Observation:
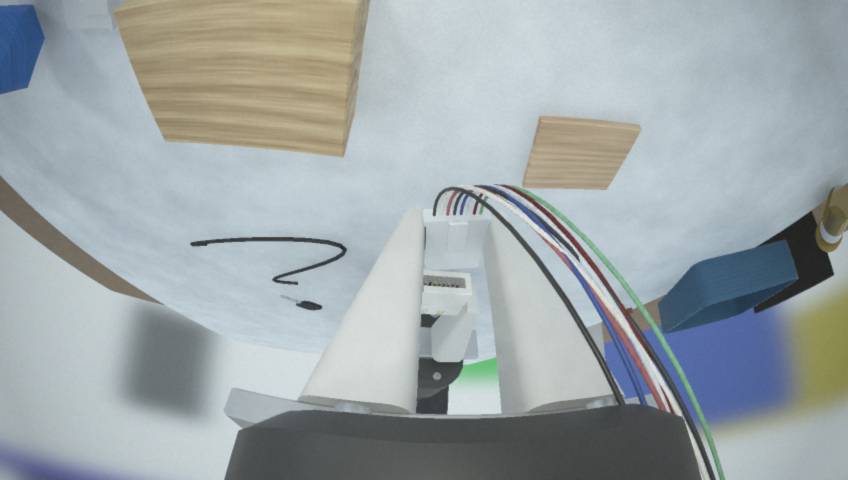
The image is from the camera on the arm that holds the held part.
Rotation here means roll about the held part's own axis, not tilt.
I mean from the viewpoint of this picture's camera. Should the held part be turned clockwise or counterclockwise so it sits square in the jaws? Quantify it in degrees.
5 deg clockwise

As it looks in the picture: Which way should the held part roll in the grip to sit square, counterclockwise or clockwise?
clockwise

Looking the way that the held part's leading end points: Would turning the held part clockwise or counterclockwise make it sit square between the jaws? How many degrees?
5 deg clockwise

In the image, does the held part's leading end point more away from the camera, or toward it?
away

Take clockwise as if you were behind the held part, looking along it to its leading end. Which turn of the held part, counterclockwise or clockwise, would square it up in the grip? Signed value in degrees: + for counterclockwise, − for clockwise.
-5
